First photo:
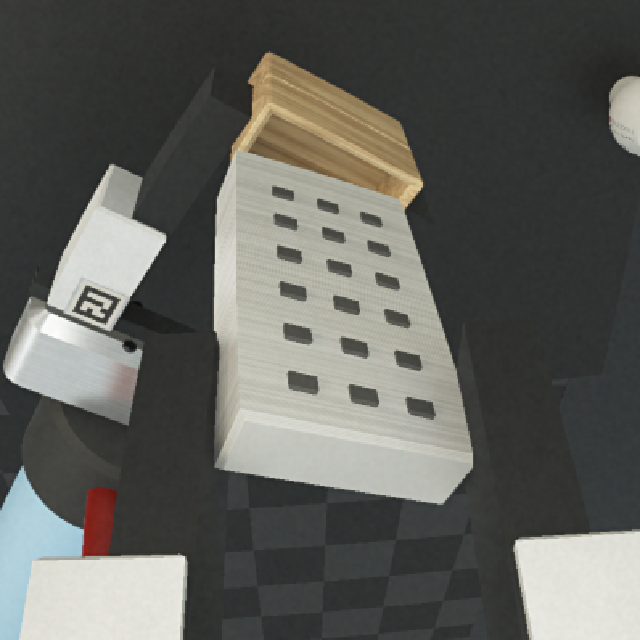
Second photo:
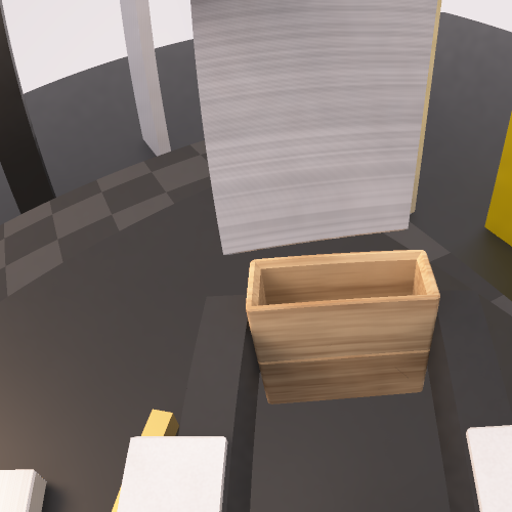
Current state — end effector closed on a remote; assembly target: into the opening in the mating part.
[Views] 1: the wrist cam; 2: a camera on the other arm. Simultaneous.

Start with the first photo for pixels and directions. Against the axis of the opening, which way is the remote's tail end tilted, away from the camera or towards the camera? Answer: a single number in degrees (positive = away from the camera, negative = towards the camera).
+1

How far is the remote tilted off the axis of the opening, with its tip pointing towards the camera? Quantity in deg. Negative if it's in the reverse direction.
+1

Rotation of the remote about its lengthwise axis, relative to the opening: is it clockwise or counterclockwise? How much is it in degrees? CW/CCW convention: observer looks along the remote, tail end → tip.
counterclockwise, 9°

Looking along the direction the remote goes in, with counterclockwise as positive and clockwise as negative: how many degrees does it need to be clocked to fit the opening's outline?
-9°

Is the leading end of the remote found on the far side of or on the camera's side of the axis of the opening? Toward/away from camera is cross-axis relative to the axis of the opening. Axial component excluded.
camera's side

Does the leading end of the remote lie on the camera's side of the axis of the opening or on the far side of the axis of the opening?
camera's side

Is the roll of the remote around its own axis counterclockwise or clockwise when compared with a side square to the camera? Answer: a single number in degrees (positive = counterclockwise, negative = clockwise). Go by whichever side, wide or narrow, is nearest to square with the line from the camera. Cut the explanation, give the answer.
-30

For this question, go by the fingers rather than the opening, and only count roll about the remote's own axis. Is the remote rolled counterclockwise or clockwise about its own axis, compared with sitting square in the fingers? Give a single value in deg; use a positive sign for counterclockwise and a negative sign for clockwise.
-25

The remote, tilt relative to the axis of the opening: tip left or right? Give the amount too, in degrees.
left, 1°

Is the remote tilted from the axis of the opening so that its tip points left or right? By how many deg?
left, 1°
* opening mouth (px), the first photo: (329, 173)
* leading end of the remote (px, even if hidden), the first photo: (309, 195)
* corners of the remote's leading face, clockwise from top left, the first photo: (239, 152), (393, 199), (373, 235), (223, 193)
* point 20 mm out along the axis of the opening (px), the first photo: (335, 210)
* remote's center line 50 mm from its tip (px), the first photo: (329, 323)
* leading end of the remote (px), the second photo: (312, 226)
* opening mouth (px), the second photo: (341, 276)
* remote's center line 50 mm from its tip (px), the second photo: (311, 16)
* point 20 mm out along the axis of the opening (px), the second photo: (340, 212)
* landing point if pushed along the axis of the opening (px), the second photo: (315, 279)
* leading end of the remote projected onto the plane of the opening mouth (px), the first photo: (305, 164)
